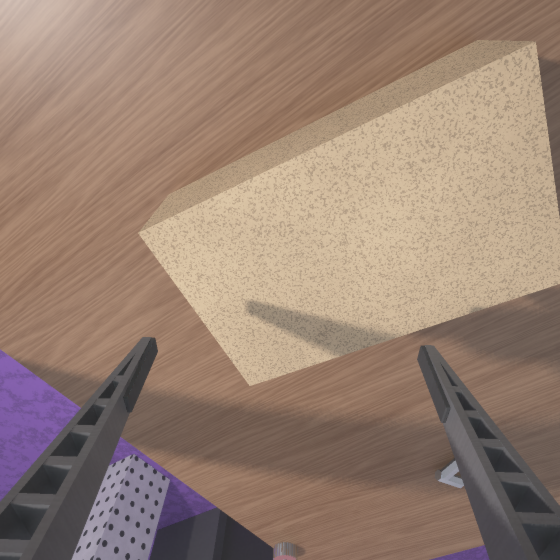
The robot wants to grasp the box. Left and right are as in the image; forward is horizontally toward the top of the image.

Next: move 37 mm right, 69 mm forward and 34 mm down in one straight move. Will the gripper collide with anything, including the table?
No.
